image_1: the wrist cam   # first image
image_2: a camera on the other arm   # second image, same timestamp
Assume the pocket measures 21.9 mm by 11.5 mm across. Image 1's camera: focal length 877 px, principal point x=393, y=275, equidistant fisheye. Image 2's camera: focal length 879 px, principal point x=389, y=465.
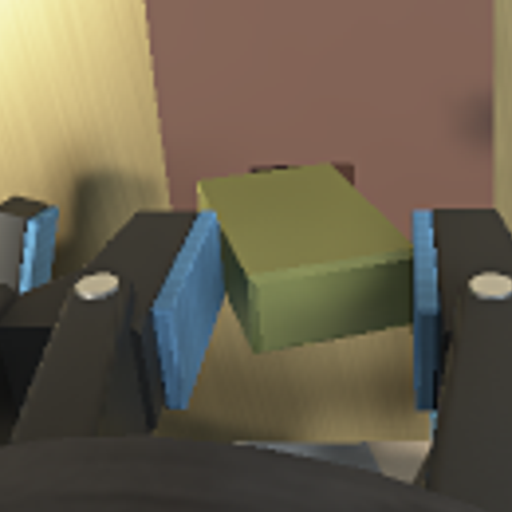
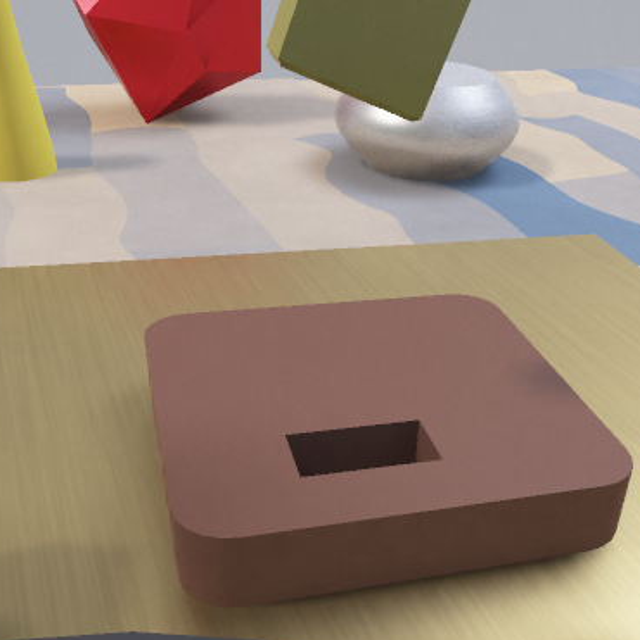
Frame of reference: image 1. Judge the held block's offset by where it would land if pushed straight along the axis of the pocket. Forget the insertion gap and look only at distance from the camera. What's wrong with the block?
Too close to the camera.

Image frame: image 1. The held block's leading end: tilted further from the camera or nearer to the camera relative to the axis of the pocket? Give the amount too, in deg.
8 degrees further

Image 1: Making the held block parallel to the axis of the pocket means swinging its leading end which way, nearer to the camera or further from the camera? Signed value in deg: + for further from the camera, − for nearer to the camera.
-8

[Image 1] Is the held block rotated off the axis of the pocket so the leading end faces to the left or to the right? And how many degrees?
20 degrees left

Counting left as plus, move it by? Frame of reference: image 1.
-6 mm

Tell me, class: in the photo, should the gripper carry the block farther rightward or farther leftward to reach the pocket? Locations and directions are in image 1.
It should carry it farther rightward.

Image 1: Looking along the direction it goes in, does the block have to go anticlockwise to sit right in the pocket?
Yes

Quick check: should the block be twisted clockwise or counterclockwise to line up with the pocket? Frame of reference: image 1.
counterclockwise
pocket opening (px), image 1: x=303, y=190
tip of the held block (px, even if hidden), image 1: x=264, y=201
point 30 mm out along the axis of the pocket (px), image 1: x=288, y=251
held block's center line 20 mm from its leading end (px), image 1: x=298, y=250
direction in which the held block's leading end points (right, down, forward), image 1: [-0.36, -0.40, 0.84]
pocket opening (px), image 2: x=363, y=447
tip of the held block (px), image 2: x=341, y=88
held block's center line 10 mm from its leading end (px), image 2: x=369, y=13
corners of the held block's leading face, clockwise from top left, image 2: x=271, y=55, x=394, y=108, x=411, y=122, x=281, y=66
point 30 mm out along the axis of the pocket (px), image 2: x=371, y=260
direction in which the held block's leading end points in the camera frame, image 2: [-0.39, 0.81, 0.43]
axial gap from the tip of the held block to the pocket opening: 0.048 m
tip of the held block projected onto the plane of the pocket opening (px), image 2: x=334, y=391
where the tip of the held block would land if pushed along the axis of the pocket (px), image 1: x=296, y=113

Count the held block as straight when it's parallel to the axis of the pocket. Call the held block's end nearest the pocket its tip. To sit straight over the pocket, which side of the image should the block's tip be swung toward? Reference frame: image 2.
Right

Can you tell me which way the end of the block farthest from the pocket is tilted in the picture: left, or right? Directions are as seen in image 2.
Right

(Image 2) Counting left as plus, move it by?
-5 mm
